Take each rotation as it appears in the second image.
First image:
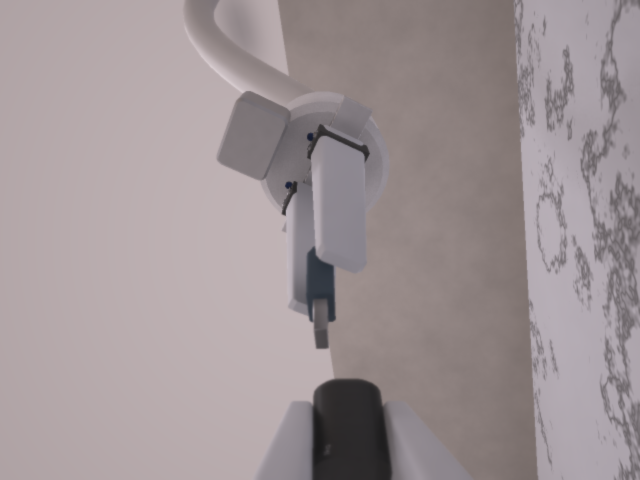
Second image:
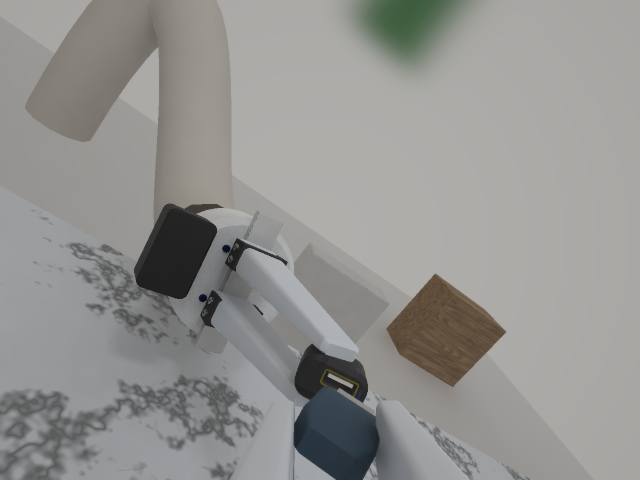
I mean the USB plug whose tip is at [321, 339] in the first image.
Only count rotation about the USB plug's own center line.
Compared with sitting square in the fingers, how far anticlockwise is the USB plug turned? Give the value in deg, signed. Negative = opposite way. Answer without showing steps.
-29
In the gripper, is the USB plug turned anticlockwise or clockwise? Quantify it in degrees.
Clockwise, 29°
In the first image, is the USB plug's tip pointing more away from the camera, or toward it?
Toward
